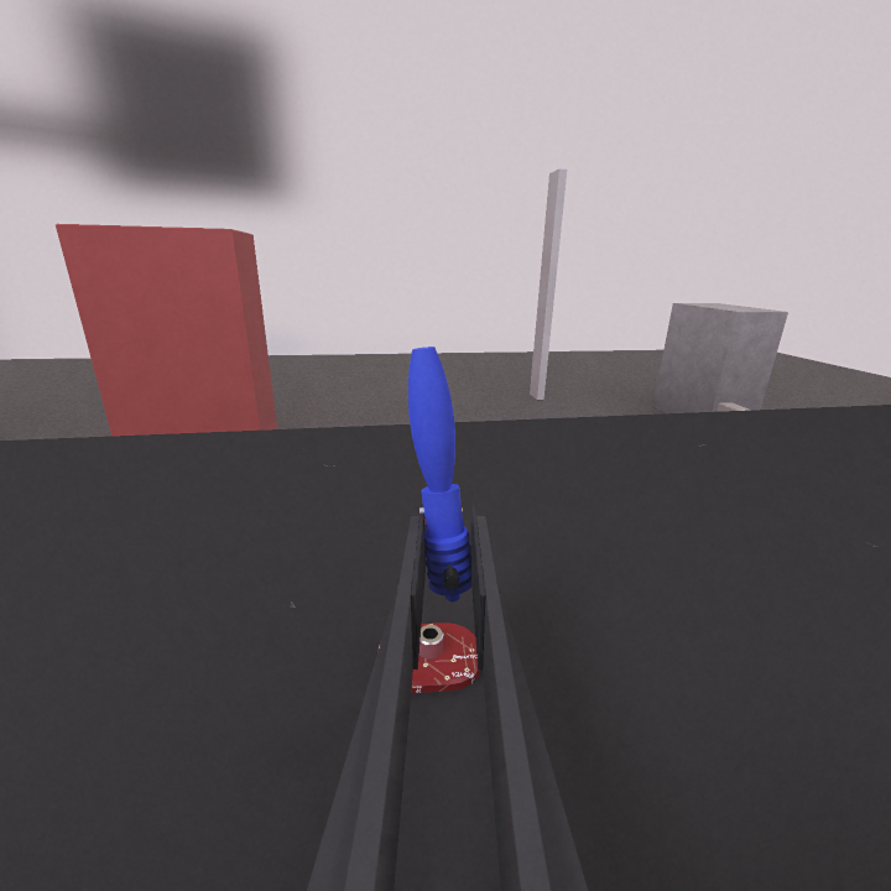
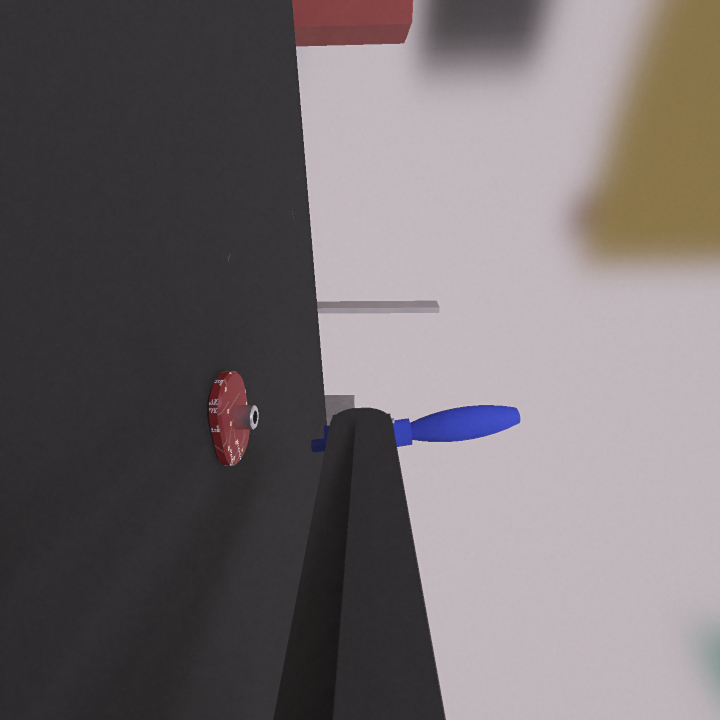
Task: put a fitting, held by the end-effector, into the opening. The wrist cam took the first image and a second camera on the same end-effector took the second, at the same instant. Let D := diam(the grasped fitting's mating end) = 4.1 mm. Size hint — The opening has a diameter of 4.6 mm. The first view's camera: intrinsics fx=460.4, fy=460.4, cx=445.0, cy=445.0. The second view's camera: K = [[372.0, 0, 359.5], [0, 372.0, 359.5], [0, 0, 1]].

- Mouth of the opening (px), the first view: (430, 633)
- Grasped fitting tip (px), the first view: (453, 597)
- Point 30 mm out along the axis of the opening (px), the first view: (430, 548)
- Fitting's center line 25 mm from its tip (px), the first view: (443, 512)
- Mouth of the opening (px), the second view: (255, 417)
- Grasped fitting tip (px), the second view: (312, 446)
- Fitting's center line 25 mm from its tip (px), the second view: (390, 434)
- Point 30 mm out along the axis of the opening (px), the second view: (345, 417)
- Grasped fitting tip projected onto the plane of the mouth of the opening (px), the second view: (250, 446)
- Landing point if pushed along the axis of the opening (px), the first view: (451, 653)
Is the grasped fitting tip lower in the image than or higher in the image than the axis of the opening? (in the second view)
Lower
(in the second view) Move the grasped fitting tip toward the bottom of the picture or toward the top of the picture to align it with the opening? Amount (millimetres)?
9.2 mm up
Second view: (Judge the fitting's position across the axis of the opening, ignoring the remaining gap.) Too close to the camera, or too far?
Too close.
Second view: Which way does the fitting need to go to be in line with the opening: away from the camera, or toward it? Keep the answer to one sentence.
It needs to go away from the camera.
